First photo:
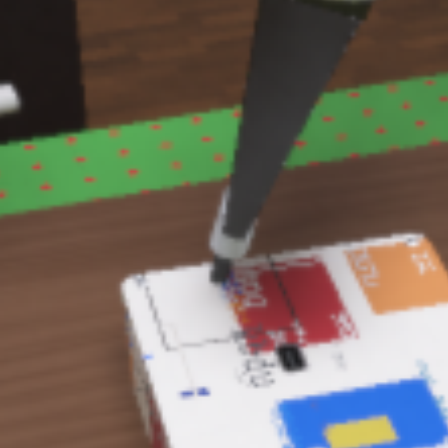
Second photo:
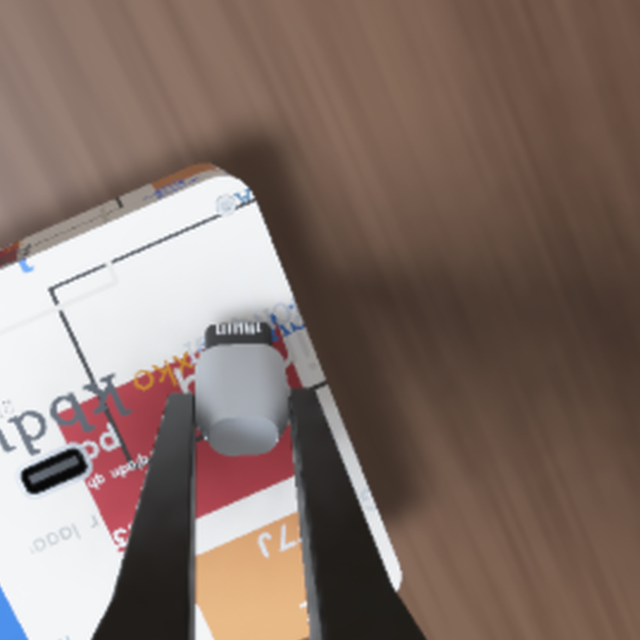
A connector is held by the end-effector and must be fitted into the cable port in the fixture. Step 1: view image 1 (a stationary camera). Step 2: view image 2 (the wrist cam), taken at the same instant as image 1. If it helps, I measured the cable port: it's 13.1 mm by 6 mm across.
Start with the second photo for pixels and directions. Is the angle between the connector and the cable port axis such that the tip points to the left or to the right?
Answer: right
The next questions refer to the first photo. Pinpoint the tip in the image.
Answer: [220, 271]
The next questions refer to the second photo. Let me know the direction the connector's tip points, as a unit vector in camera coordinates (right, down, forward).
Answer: [-0.02, -0.57, 0.82]
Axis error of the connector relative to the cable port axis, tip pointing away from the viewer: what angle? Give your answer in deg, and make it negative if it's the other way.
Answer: -16
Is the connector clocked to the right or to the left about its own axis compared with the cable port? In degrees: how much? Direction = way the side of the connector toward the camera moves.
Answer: right, 19°
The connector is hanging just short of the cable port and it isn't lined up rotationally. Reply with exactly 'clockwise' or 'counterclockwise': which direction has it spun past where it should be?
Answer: clockwise
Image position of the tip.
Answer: [238, 335]
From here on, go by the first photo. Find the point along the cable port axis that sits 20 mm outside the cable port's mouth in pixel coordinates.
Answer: [288, 298]
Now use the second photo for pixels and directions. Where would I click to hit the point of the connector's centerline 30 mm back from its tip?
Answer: [242, 424]
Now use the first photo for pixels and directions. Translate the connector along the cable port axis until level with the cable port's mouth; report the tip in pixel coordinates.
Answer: [220, 285]
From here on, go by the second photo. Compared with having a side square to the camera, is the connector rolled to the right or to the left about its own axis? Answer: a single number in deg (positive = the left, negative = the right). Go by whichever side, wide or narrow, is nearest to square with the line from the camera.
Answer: -1
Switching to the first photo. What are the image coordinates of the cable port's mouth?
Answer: [291, 357]
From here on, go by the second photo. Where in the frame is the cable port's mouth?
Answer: [53, 471]
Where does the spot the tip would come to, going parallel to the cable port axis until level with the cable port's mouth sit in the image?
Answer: [234, 329]
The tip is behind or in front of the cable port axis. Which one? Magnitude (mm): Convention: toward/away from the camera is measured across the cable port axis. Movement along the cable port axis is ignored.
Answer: in front, 17.8 mm
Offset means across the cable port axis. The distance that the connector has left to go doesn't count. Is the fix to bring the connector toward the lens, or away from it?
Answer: Away from the lens, 17.8 mm.
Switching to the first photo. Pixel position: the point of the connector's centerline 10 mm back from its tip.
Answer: [227, 246]
